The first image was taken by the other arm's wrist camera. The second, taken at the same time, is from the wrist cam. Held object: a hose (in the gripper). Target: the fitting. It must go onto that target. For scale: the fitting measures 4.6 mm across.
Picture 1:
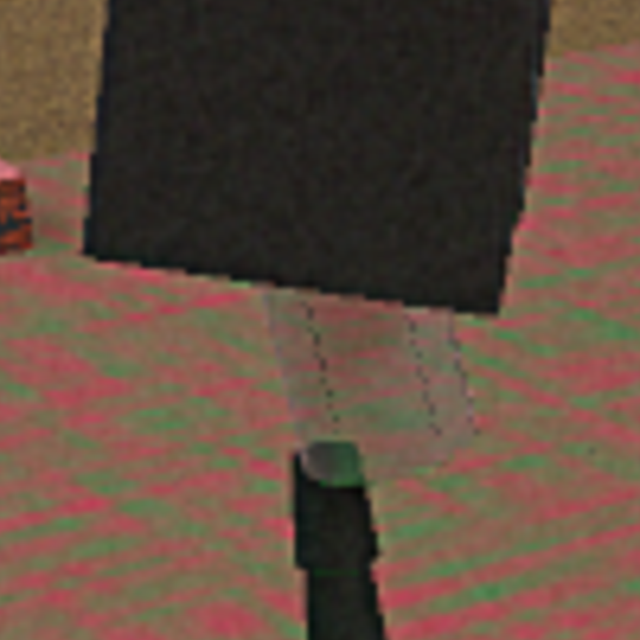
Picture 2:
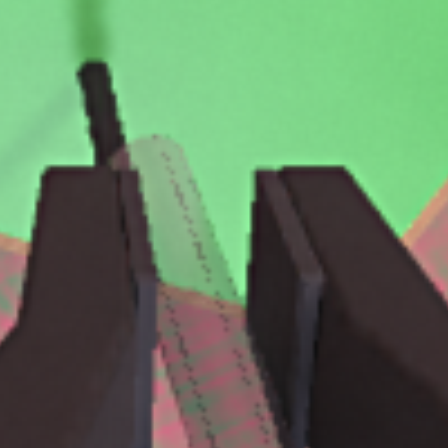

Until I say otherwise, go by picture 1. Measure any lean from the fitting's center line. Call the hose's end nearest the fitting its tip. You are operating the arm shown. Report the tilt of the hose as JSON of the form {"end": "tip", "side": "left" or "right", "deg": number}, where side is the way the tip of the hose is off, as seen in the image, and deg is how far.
{"end": "tip", "side": "right", "deg": 7}
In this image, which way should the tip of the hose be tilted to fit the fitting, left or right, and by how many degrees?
Left, 7 degrees
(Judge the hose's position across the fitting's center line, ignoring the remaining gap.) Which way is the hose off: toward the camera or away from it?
Toward the camera, 3.3 mm.
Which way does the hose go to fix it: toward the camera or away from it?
Away from the camera, 3.3 mm.
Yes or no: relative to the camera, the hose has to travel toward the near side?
No
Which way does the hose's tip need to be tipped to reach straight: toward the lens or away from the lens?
Toward the lens, by 4°.
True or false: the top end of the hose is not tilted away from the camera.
True
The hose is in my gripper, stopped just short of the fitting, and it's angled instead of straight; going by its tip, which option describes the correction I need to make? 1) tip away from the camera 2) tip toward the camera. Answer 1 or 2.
2
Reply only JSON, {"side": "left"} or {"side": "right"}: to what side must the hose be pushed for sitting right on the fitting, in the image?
{"side": "left"}
